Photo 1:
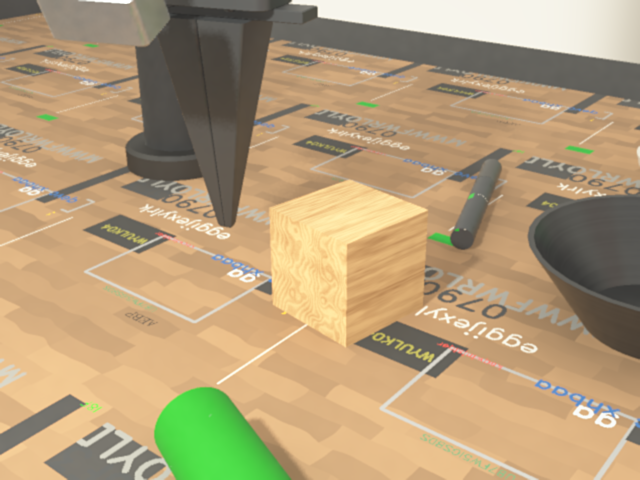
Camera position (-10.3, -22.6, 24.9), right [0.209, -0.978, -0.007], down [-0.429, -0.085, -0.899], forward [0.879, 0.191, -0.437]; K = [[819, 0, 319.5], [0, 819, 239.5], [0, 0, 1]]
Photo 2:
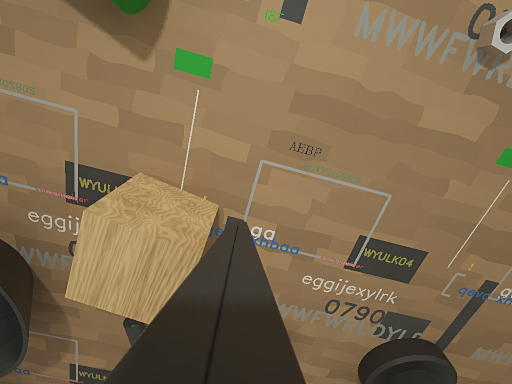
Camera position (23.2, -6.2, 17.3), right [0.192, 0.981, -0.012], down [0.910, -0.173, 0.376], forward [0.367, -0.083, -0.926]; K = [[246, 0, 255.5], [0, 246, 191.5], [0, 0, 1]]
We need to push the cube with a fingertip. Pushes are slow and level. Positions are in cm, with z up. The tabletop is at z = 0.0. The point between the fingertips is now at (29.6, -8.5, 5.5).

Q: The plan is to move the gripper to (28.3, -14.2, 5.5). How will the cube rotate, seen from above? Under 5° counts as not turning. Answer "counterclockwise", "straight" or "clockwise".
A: counterclockwise

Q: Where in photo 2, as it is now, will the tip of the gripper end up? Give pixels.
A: (133, 220)

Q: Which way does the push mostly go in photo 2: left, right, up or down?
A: left

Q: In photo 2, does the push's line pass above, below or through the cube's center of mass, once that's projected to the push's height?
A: Above it

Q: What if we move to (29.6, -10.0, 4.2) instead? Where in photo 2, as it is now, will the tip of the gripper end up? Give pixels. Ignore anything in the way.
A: (216, 218)

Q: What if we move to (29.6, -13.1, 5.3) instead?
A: (161, 235)
